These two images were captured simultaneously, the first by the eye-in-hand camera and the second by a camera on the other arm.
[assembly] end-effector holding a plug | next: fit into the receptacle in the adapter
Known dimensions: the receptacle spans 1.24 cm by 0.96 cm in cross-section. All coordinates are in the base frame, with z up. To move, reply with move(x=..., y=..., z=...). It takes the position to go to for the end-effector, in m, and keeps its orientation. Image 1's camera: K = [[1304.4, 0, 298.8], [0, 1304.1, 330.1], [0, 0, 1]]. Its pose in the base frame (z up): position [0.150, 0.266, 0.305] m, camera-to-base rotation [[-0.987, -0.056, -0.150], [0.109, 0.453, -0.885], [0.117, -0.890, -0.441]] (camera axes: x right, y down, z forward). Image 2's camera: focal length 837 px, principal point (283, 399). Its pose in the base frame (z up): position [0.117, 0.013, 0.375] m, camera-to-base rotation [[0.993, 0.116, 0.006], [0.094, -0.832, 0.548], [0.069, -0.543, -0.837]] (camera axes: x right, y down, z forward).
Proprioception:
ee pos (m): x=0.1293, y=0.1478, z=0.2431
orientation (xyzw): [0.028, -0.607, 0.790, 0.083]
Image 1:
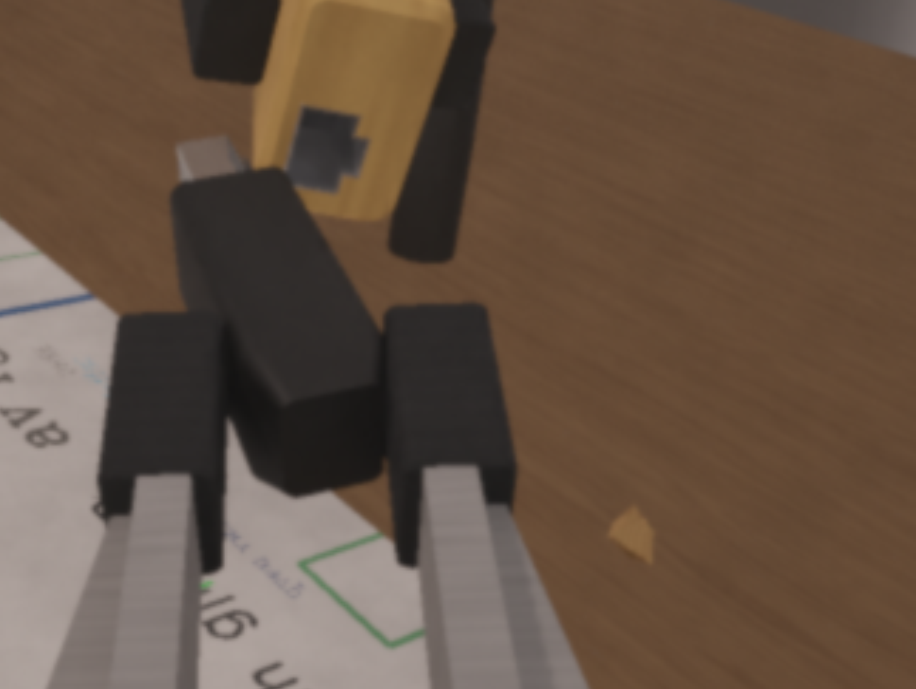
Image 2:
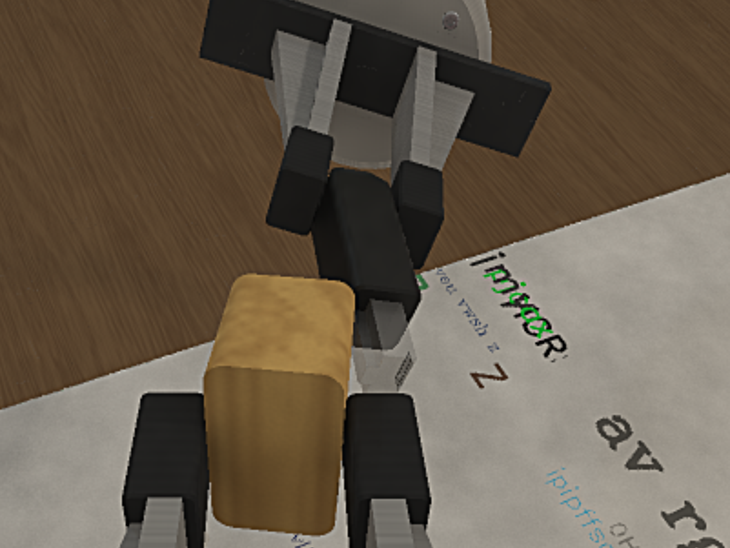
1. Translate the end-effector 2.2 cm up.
move(x=0.1293, y=0.1478, z=0.2651)
